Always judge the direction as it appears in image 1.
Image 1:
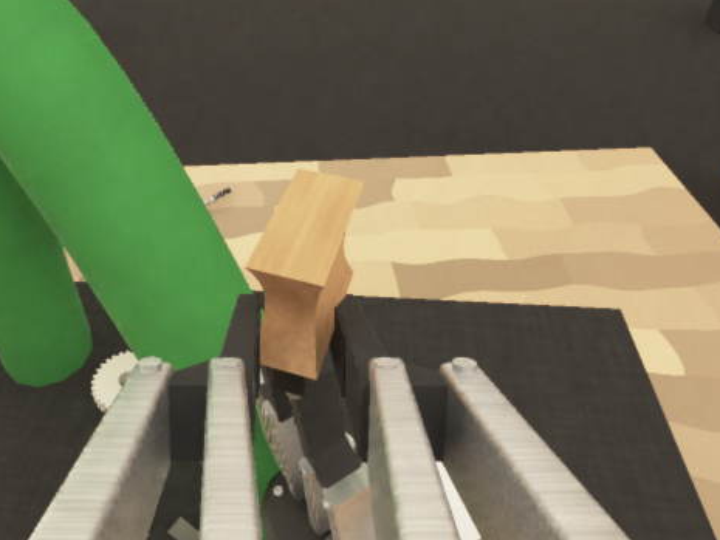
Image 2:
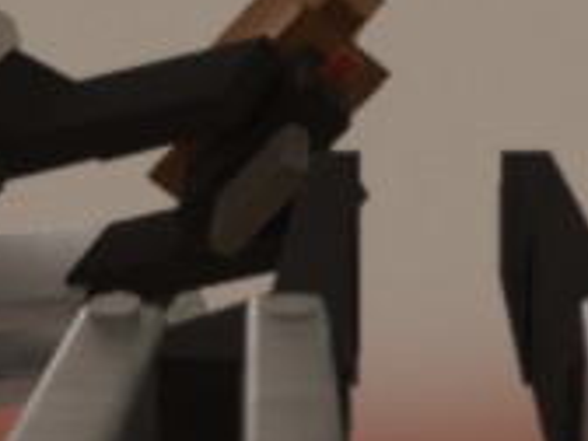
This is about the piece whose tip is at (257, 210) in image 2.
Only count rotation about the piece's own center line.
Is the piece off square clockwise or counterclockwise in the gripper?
Clockwise

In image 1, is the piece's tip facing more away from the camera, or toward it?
Away
